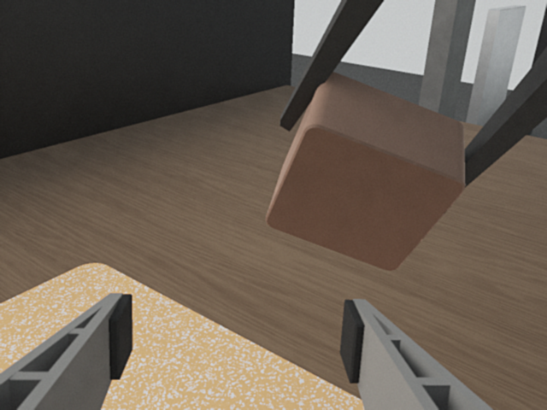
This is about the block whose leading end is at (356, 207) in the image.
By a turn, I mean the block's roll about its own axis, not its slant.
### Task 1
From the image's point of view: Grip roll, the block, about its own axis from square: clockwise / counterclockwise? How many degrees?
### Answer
counterclockwise, 15°

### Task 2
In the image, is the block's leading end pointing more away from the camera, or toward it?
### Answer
toward

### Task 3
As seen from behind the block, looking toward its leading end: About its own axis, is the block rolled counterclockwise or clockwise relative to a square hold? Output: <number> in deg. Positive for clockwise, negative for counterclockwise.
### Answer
15

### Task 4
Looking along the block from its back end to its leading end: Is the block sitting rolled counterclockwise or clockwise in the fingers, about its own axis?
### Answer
clockwise

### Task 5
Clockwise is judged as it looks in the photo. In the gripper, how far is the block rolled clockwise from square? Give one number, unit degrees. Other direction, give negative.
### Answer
-15
